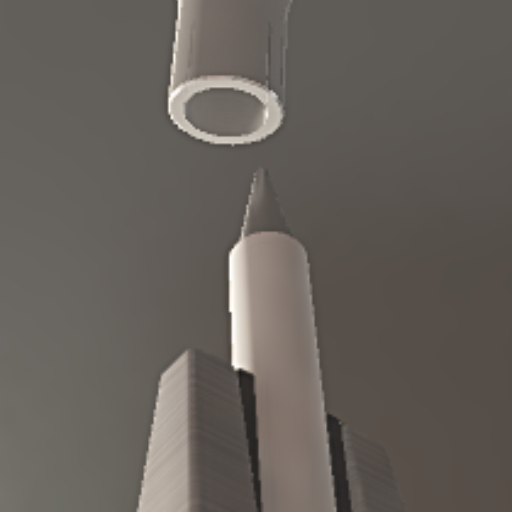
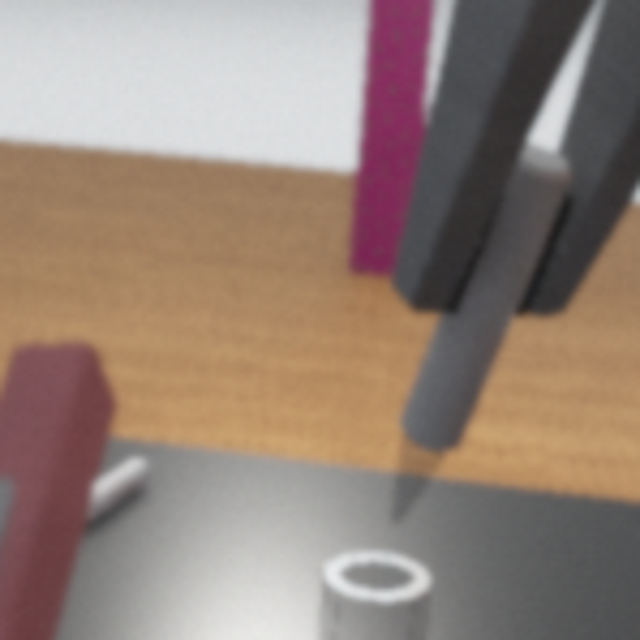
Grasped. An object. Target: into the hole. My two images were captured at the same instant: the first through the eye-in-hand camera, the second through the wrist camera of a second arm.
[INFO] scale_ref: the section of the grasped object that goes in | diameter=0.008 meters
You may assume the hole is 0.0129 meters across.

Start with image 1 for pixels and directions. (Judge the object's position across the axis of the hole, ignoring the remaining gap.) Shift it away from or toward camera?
Away
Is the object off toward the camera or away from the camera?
toward the camera
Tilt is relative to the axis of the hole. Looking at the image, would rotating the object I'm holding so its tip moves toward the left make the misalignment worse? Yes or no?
Yes
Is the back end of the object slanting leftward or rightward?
It slants rightward.
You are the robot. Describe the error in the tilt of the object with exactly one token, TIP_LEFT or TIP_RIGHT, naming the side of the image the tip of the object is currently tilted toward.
TIP_LEFT
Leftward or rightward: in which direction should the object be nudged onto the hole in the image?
Leftward
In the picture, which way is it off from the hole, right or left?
right
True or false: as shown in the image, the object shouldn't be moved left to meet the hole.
False
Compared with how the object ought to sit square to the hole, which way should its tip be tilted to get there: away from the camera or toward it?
Toward it
